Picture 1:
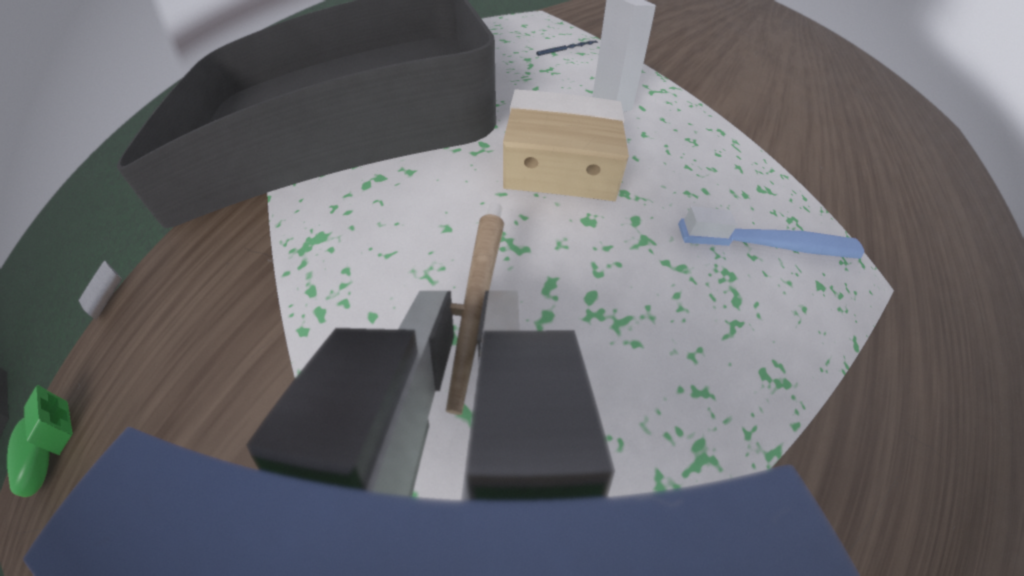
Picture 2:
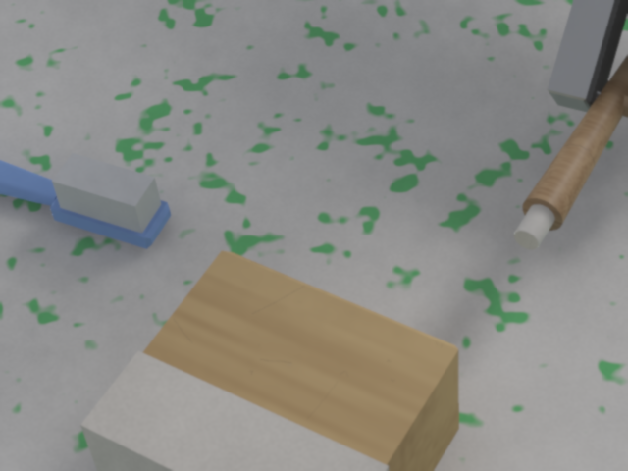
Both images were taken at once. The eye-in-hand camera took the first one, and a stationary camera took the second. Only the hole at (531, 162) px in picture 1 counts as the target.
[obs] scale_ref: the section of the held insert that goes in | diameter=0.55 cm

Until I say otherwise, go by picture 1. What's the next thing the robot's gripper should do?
Shift the held insert 10.5 mm to the right and 2.1 mm further from the camera. Then guide it straight in.

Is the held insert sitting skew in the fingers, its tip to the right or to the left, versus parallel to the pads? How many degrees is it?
Right, 7.2 degrees
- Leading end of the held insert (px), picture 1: x=495, y=207
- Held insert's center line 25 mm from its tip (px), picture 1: x=483, y=263
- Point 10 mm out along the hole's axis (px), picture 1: x=528, y=177
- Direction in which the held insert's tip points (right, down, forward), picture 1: [0.13, -0.84, 0.53]
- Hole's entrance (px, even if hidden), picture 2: x=405, y=346
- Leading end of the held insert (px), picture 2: x=526, y=240
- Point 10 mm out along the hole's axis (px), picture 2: x=430, y=309
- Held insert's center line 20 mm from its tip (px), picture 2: x=568, y=173
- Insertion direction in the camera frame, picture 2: [-0.51, 0.69, -0.52]
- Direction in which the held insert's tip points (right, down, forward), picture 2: [-0.51, 0.69, -0.52]
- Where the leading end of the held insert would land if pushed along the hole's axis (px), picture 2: x=453, y=356
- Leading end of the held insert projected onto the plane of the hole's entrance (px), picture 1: x=507, y=154
